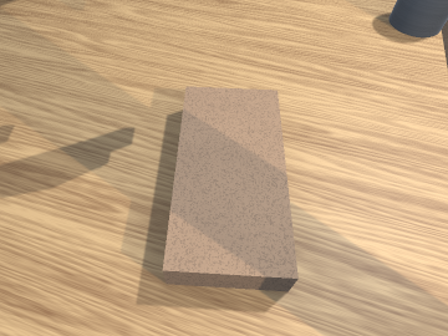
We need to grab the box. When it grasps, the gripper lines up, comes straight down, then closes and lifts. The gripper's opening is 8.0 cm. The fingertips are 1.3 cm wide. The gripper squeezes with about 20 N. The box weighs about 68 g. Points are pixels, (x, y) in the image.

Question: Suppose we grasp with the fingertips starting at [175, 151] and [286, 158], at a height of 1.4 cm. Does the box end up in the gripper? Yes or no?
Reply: Yes
